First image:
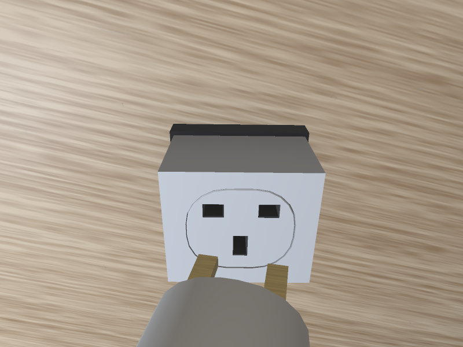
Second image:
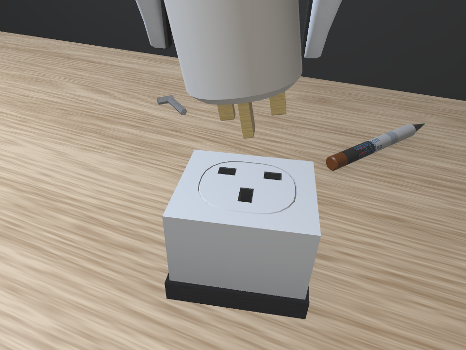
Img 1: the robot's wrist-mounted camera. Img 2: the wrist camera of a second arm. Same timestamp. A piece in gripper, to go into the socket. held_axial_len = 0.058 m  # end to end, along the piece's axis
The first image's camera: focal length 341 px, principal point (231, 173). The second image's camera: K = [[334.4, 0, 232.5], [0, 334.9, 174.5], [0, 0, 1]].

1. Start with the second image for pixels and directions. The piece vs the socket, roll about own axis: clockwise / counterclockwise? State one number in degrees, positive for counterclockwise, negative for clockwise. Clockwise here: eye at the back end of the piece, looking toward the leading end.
1

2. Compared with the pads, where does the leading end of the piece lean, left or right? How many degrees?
right, 11°

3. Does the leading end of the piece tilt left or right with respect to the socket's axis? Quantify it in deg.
right, 12°

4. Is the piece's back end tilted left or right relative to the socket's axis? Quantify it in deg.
left, 12°
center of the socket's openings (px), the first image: (240, 231)
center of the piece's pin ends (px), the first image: (242, 286)
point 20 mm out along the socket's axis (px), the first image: (242, 264)
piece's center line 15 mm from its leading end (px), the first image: (233, 324)
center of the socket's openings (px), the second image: (247, 184)
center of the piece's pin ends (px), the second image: (251, 125)
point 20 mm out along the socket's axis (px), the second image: (250, 146)
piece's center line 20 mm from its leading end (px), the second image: (243, 76)
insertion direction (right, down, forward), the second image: [-0.03, 0.83, 0.56]
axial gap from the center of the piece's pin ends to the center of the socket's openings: 29.9 mm
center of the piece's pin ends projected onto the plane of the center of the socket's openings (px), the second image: (247, 185)
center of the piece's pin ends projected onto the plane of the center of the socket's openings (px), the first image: (240, 231)
